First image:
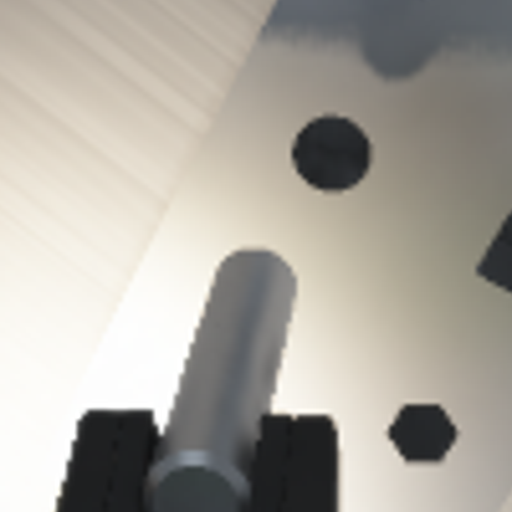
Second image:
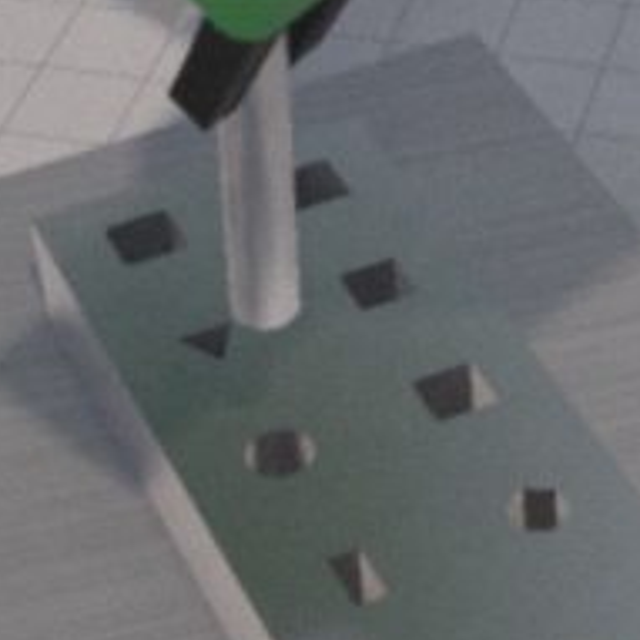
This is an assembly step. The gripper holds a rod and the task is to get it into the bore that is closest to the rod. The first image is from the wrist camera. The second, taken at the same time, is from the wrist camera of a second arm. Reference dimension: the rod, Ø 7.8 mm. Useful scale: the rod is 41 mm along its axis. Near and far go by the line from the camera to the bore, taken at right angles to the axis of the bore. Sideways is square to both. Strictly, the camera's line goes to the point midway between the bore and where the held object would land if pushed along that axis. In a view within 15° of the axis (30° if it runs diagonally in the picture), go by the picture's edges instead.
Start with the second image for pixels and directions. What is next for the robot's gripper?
Swing the rod's back end 3° left, pivoting on its tip. Shift the rod 5.8 mm away from the camera. Then slide it straight in.
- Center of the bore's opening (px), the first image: (331, 154)
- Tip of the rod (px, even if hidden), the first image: (255, 283)
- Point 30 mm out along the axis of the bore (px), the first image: (293, 247)
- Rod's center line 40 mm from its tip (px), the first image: (198, 494)
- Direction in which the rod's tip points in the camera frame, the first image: [-0.05, -0.46, 0.88]
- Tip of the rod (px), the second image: (265, 312)
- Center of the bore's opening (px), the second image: (280, 453)
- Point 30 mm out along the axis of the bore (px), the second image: (256, 266)
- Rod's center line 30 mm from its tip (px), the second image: (252, 97)
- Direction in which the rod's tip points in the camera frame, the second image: [-0.03, 0.75, 0.66]
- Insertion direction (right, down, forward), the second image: [0.02, 0.74, 0.68]
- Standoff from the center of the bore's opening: 27.9 mm
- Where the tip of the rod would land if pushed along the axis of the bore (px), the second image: (287, 485)
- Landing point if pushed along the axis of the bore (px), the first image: (295, 193)
